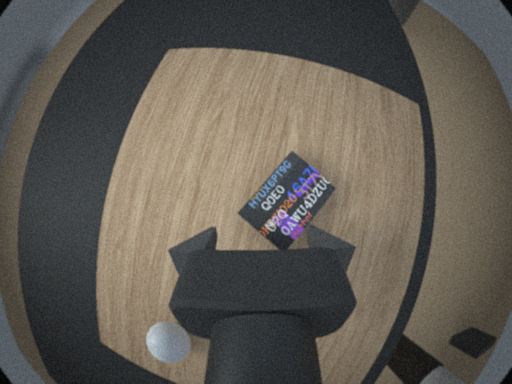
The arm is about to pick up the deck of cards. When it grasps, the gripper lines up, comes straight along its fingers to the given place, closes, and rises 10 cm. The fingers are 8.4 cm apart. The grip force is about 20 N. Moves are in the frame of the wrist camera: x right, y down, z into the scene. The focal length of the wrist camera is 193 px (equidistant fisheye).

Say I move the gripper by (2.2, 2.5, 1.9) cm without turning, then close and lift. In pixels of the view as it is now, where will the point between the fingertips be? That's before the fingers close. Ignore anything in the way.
(282, 250)

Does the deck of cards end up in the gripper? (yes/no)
no
